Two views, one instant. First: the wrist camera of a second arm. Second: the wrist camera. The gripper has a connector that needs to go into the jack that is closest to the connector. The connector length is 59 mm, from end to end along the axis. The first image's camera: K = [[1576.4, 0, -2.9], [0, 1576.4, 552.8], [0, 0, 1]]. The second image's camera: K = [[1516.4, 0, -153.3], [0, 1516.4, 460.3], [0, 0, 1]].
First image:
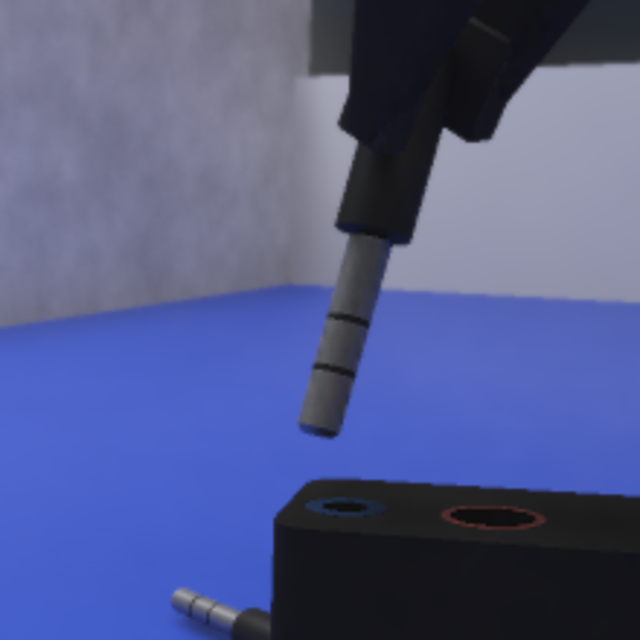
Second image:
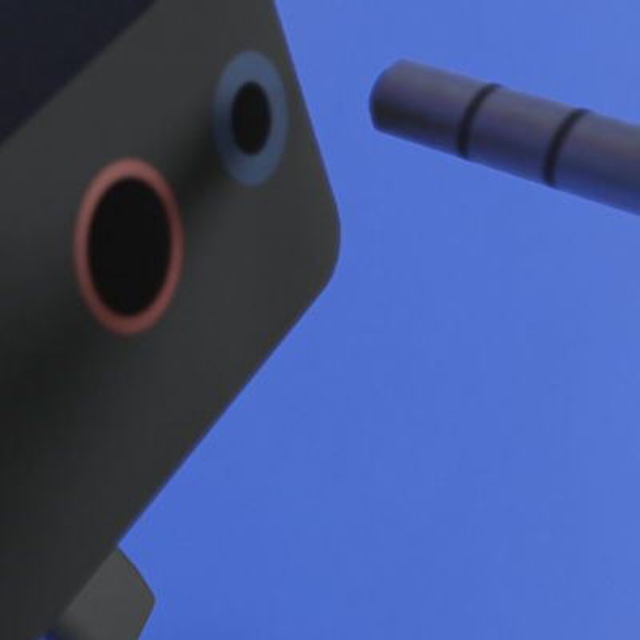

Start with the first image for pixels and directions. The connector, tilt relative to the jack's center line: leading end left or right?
Left

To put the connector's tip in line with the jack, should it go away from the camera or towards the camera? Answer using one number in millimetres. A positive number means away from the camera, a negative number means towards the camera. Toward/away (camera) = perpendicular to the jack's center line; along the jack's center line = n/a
-2

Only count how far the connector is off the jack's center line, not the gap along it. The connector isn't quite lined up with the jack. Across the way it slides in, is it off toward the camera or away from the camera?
away

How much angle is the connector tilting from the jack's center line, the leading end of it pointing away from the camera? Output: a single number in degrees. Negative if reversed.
-15

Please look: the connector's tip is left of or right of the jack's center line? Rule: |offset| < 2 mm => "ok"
Left

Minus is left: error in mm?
-5 mm
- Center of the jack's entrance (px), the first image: (345, 507)
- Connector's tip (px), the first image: (316, 435)
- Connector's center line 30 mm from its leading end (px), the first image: (372, 234)
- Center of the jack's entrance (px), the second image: (250, 118)
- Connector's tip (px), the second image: (384, 92)
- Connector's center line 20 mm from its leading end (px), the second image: (608, 160)
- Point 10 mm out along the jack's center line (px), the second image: (354, 109)
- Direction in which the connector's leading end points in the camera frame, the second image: [-0.64, -0.42, 0.65]
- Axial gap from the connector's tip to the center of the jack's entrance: 10 mm
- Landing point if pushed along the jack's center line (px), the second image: (279, 102)
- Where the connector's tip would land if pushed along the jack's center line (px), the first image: (314, 503)

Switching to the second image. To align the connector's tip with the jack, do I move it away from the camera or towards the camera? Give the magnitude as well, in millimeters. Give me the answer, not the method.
Towards, 5 mm
